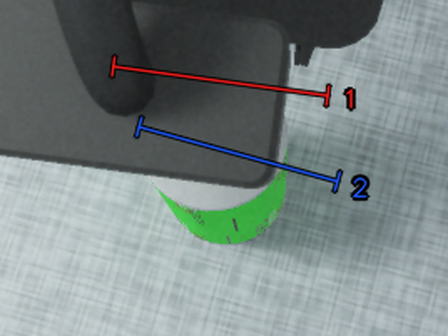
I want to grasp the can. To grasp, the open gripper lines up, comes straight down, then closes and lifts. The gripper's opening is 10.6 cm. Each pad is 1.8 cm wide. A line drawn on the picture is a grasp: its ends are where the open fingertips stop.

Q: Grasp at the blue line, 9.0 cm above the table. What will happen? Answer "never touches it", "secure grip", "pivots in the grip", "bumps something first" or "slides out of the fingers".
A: secure grip
